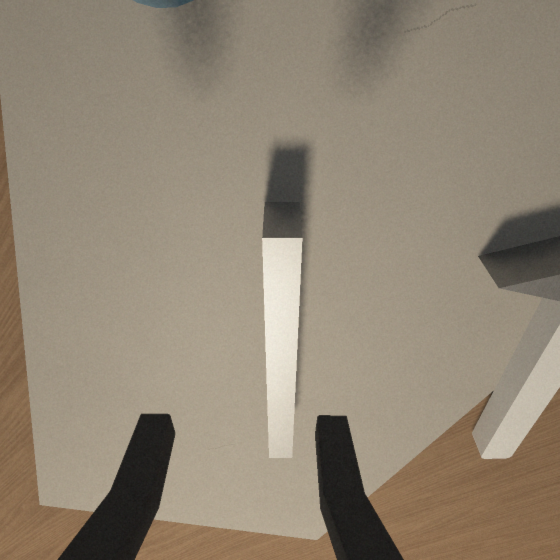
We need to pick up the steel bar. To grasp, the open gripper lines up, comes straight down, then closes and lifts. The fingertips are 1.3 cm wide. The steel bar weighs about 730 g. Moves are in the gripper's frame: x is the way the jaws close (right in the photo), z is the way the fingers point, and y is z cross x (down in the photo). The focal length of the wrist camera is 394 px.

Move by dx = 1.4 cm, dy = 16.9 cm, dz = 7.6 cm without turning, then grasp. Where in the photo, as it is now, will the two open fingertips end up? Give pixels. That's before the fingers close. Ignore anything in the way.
[248, 452] and [311, 452]

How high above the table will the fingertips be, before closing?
2.0 cm

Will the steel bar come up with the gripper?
No
